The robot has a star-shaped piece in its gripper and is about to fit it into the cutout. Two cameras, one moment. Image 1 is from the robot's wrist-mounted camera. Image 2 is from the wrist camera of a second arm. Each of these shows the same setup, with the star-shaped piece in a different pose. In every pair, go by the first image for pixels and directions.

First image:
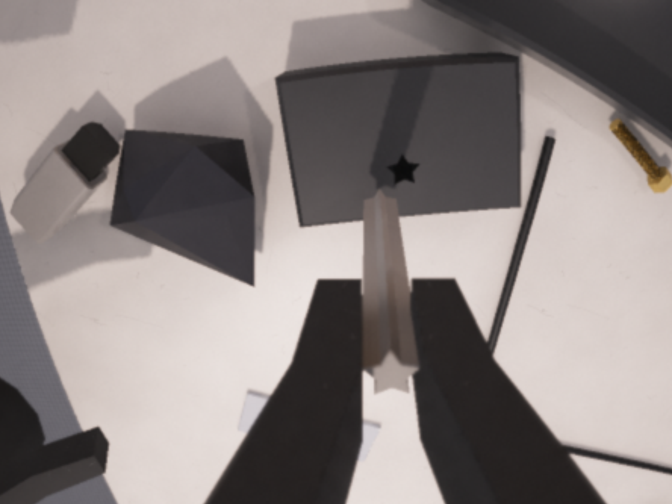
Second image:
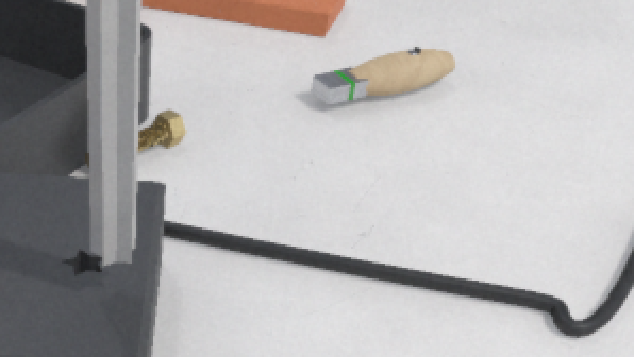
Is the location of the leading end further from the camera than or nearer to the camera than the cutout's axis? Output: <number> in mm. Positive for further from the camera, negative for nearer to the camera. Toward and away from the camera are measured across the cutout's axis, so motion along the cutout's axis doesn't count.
6.9

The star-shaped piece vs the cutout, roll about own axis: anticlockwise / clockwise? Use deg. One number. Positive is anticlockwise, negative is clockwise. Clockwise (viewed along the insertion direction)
-3

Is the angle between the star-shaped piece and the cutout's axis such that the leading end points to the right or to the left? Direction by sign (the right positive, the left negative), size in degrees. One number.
1

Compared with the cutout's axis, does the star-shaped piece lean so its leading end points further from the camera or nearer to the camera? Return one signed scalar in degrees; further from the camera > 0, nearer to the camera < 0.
0
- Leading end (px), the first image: (380, 204)
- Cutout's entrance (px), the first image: (403, 170)

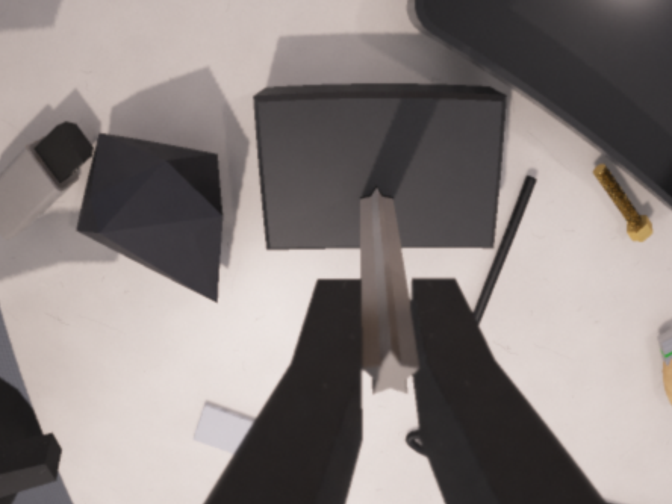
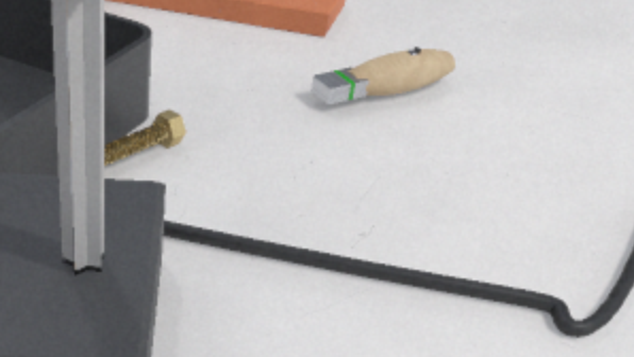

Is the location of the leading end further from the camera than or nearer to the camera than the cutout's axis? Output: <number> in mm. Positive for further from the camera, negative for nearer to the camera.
0.0

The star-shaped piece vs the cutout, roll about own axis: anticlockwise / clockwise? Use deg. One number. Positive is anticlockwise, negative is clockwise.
0

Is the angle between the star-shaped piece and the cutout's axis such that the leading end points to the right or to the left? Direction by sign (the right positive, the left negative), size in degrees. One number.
0

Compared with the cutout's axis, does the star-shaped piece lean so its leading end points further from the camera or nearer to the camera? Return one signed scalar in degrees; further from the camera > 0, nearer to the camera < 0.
0
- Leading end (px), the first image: (376, 203)
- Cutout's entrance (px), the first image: (376, 202)

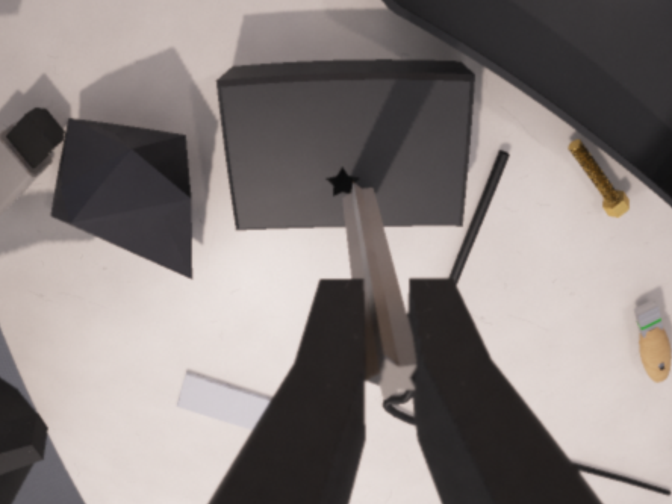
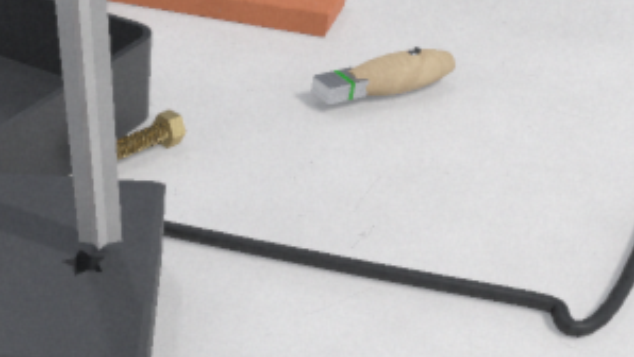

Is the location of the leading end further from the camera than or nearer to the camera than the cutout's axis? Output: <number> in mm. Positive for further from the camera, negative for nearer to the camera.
3.2

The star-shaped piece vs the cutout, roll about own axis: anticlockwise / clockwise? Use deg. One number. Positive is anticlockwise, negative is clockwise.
18

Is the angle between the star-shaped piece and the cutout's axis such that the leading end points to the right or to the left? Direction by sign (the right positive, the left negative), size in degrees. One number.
-3

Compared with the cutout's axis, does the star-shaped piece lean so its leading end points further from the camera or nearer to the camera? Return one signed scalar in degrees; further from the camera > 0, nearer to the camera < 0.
4
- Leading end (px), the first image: (359, 197)
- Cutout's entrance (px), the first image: (342, 183)

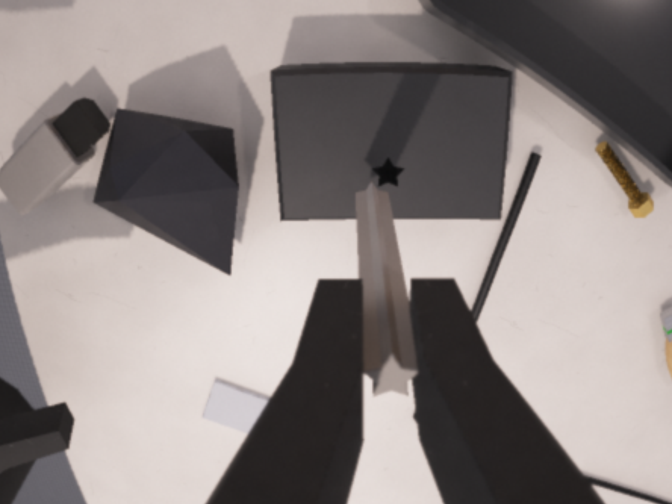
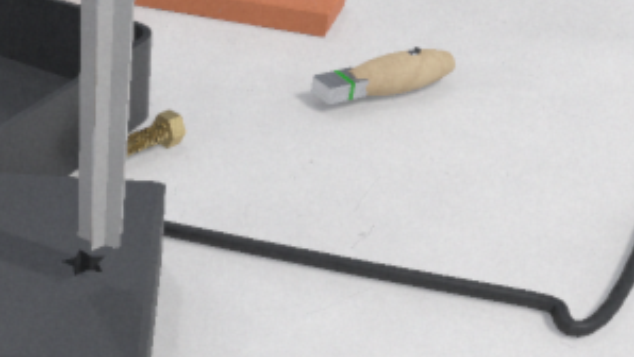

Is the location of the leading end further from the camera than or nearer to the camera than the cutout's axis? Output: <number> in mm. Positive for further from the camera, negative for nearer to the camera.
3.9

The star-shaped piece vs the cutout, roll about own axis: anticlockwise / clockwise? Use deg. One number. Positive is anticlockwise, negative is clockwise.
0

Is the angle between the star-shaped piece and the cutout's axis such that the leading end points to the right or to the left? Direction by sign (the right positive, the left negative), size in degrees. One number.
-1

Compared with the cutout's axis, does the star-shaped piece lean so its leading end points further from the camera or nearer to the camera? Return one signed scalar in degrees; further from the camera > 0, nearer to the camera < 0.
-2
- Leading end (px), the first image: (371, 196)
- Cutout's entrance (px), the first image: (388, 173)

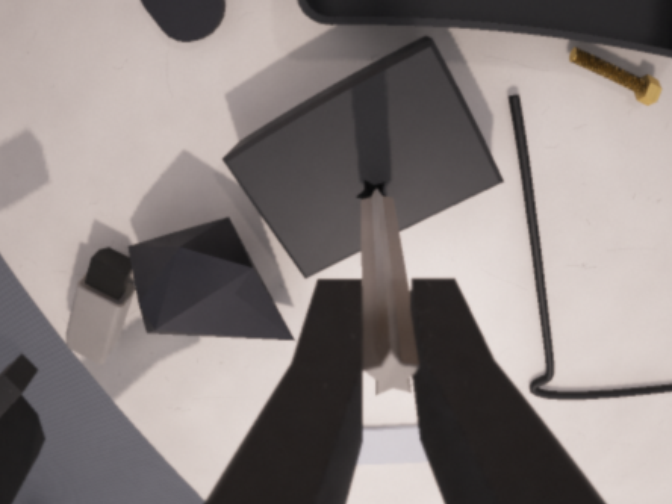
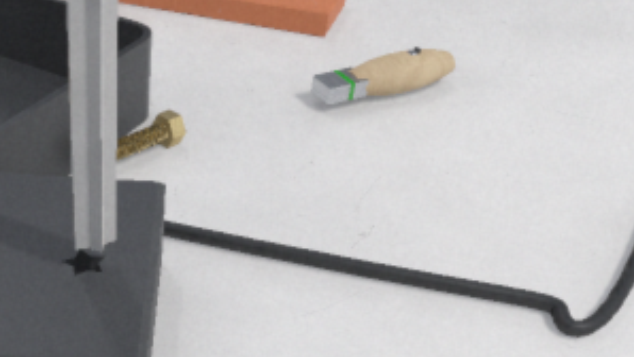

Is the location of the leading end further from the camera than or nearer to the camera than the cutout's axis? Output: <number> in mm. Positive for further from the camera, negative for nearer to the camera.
1.3

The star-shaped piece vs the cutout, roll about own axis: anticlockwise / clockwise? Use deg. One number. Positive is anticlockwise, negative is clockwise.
-25

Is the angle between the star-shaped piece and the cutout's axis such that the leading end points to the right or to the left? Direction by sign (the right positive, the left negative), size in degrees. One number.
-2

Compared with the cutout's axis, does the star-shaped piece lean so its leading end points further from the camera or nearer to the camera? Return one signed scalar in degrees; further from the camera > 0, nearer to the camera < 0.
1
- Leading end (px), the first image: (377, 203)
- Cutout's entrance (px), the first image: (372, 193)

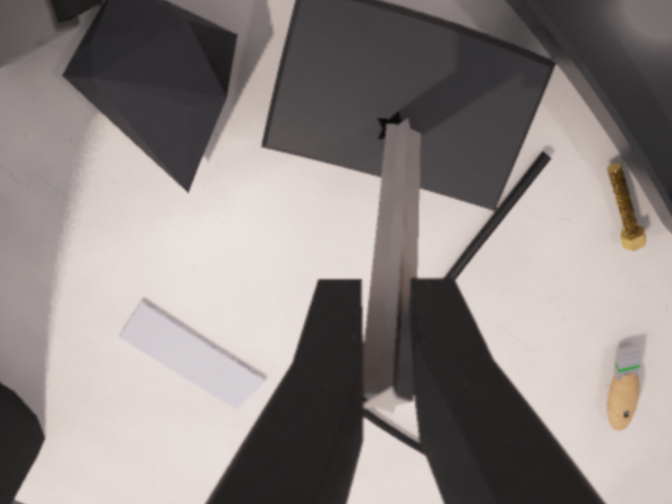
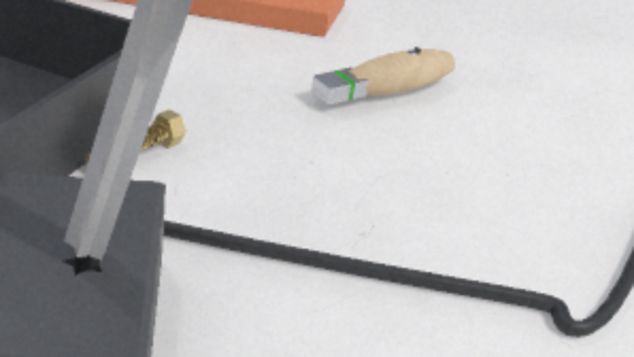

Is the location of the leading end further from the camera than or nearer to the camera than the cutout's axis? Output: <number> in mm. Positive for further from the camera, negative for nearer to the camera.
1.0

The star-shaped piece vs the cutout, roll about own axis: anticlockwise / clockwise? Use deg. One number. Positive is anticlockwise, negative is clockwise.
1

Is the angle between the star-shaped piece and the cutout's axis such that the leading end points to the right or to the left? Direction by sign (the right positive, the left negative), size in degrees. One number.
7

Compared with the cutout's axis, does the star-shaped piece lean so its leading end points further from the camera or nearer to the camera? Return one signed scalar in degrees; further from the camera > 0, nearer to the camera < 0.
-15
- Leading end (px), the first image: (402, 132)
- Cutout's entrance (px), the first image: (393, 128)
